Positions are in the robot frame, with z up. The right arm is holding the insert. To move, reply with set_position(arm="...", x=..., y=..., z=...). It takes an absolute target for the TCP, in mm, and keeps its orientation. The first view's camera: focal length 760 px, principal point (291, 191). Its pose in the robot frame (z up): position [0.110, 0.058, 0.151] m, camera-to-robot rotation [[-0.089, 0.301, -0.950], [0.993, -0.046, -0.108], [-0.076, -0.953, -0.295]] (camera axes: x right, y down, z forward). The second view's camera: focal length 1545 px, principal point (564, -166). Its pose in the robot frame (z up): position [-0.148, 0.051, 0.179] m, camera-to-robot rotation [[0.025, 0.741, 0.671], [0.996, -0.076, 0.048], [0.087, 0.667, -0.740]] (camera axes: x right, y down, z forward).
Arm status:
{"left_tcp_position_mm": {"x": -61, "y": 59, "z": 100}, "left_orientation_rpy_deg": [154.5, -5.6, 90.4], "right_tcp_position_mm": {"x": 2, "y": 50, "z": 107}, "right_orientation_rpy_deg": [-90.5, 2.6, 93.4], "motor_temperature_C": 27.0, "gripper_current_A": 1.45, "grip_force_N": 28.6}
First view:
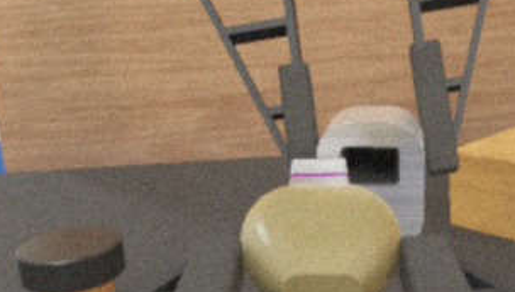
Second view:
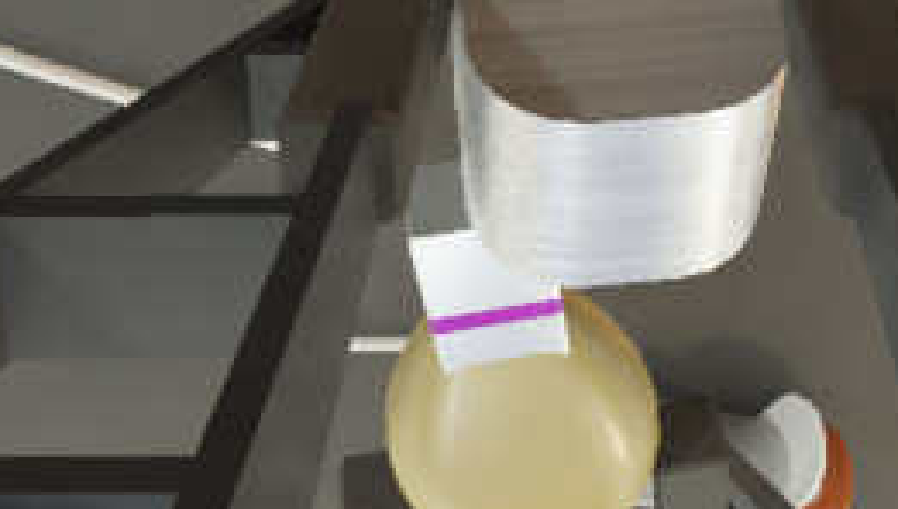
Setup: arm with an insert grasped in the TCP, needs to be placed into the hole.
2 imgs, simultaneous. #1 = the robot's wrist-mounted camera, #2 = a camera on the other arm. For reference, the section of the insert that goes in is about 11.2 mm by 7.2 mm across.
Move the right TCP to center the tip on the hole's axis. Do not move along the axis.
set_position(arm="right", x=3, y=61, z=108)
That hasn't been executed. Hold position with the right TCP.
set_position(arm="right", x=2, y=50, z=107)
